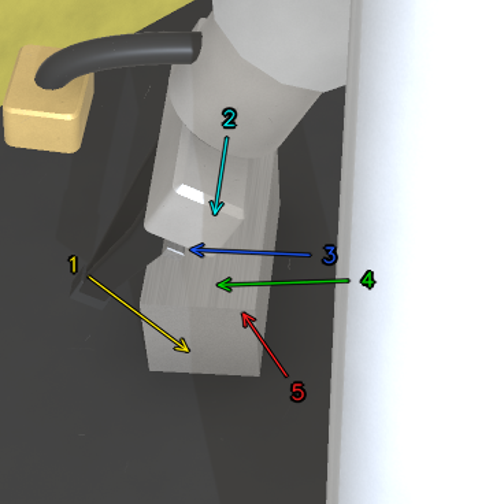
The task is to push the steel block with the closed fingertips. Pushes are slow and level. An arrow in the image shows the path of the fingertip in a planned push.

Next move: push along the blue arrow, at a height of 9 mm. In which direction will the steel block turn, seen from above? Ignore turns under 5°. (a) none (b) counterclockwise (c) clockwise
b
